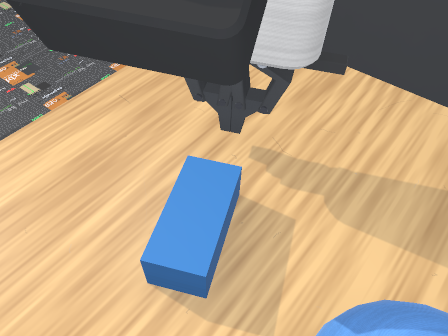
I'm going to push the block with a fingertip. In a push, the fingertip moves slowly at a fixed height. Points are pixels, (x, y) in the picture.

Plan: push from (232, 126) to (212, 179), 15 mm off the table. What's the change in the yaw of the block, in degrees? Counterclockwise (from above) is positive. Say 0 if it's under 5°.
0
